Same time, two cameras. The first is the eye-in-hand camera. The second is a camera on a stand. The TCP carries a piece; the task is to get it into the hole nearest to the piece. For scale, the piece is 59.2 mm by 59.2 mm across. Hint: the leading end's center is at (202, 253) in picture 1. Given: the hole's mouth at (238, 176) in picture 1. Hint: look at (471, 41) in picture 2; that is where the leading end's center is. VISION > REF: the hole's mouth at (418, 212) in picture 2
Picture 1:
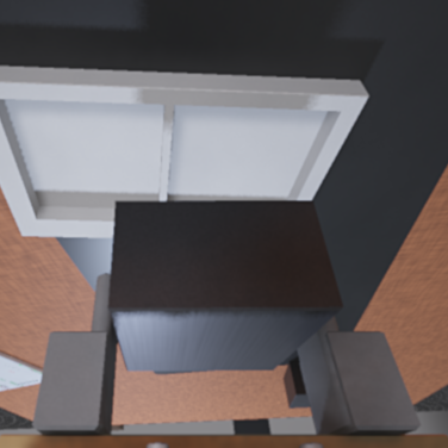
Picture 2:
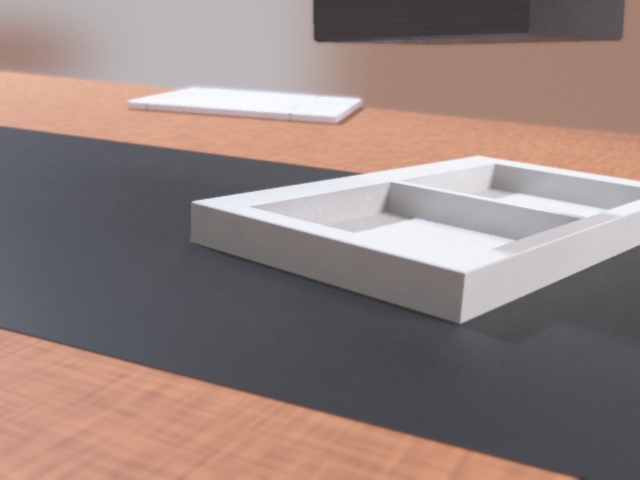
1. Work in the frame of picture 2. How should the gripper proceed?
Swing the piece's rear end 4° right, pivoting on its leading end. Turn it 2° clockwise, as seen from its rear end. Move the piece 9.7 mm left and 16.5 mm towards the camera. Then guide it straight in.

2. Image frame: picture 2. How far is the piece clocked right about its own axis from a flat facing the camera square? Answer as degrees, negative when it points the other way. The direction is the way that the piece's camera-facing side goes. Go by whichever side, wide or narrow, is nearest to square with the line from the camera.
-28
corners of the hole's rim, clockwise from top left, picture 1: (174, 105), (341, 111), (283, 226), (164, 222)
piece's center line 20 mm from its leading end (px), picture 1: (206, 301)
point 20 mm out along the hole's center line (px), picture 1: (244, 208)
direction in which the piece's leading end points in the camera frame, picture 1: [-0.01, -0.88, 0.47]
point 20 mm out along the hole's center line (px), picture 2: (424, 135)
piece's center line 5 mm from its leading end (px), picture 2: (471, 22)
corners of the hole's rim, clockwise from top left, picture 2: (247, 206), (390, 181), (582, 218), (459, 259)
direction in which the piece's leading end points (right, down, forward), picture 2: [0.01, 0.98, 0.21]
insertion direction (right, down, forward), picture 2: [-0.05, 0.97, 0.25]
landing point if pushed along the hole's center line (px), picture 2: (455, 203)
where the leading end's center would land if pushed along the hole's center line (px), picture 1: (195, 175)
